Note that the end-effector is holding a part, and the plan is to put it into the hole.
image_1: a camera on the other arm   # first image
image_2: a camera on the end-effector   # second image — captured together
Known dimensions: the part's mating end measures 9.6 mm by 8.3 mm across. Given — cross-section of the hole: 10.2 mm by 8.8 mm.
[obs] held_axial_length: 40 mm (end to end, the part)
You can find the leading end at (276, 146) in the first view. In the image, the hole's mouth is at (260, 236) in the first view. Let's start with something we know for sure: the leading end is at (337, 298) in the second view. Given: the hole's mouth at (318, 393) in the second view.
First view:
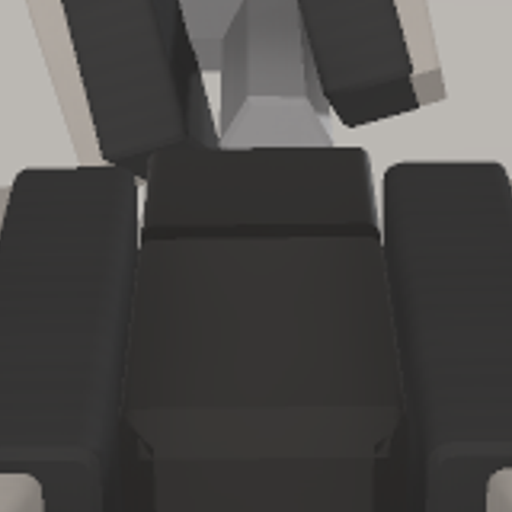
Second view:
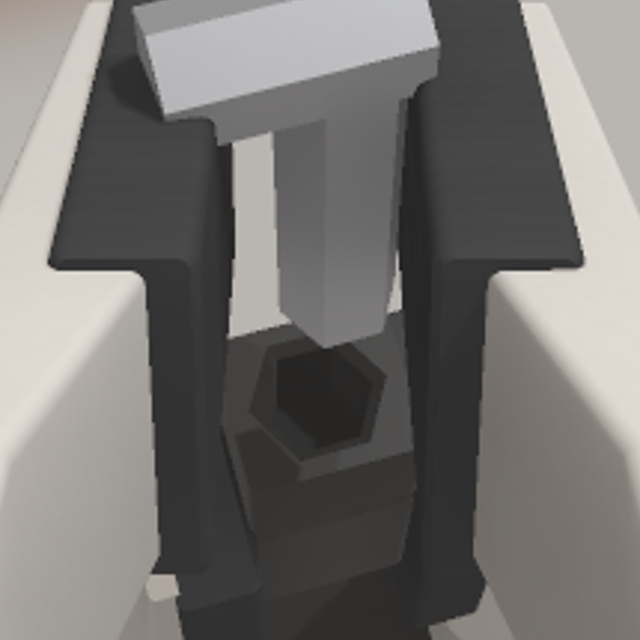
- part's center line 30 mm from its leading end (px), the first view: (272, 39)
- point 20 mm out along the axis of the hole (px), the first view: (258, 129)
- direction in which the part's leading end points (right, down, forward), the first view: [-0.02, 0.39, -0.92]
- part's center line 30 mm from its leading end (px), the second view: (342, 81)
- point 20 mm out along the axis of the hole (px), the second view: (322, 298)
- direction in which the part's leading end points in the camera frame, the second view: [-0.01, 0.58, 0.81]
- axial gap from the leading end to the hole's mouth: 17.8 mm
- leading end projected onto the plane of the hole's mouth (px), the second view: (331, 382)
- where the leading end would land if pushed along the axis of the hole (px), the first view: (279, 244)
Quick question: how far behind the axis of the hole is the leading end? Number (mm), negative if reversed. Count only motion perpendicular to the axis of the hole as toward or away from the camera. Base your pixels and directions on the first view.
0.7
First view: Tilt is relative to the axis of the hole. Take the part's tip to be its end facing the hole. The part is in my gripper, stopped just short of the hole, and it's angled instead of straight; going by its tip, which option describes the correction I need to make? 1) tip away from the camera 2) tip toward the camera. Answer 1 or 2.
1
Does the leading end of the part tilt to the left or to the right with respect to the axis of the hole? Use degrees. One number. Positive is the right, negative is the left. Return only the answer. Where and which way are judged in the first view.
0
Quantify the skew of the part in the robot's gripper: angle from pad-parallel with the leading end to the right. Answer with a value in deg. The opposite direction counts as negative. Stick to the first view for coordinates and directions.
0
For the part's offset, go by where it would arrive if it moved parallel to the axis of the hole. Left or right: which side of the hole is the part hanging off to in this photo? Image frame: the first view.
right
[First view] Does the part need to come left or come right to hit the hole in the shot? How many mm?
Left, 1.4 mm
